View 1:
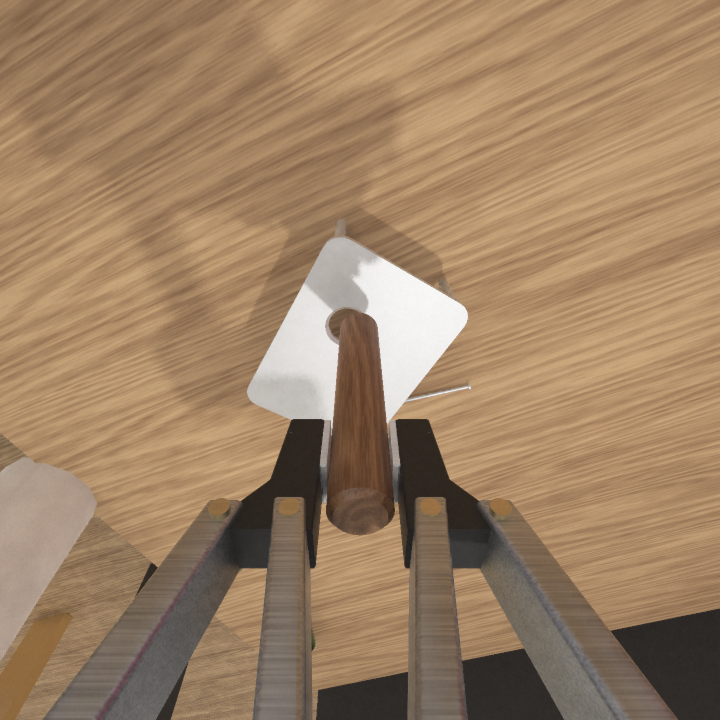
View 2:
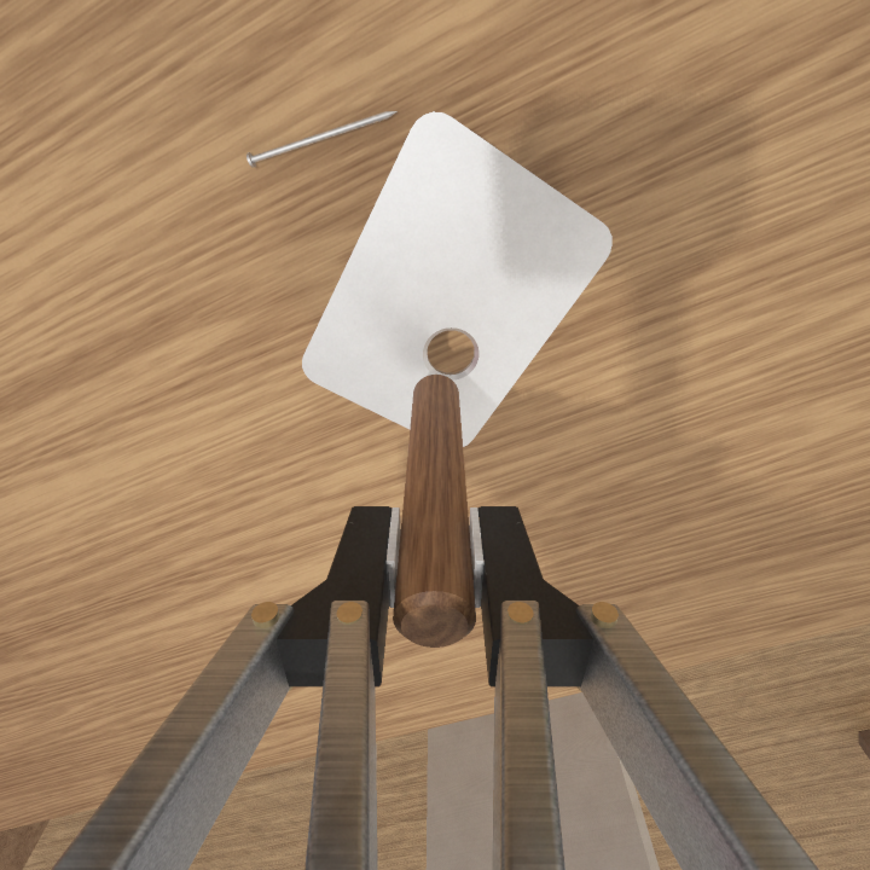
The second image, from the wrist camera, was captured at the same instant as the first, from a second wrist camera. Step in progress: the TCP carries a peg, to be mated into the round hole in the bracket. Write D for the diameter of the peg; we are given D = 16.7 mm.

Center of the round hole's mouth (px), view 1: (347, 327)
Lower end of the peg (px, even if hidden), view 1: (359, 328)
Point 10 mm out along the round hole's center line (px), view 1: (346, 336)
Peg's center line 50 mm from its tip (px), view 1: (359, 394)
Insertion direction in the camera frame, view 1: [0.00, -0.52, 0.86]
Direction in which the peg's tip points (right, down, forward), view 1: [-0.01, -0.52, 0.86]
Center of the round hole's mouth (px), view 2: (450, 354)
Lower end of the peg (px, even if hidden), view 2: (436, 392)
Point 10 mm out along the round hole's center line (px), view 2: (451, 365)
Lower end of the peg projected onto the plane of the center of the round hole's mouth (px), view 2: (436, 373)
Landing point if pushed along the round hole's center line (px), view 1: (359, 312)
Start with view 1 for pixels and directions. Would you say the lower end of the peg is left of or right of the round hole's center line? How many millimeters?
Right, 5.4 mm
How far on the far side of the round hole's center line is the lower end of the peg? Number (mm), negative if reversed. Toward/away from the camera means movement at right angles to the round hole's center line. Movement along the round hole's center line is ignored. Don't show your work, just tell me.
-8.1
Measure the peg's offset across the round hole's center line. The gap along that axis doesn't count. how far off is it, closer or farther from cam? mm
closer, 8.1 mm
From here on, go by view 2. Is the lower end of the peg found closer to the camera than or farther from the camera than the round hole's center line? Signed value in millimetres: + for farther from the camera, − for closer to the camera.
7.7
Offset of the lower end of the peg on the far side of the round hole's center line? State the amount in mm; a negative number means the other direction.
7.7
